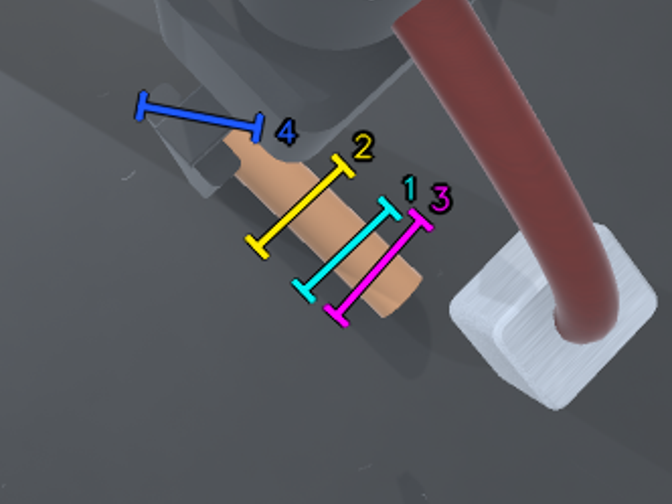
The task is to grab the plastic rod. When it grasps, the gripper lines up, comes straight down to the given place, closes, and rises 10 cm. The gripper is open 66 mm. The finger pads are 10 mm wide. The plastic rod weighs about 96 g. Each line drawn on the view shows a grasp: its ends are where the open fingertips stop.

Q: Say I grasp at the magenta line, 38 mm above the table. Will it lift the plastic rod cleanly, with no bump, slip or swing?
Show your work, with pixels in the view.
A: Open fingertips: (336, 315) and (420, 220)
Way in: clear.
Between the pads: nothing. They close 8 mm short of it.
Answer: No
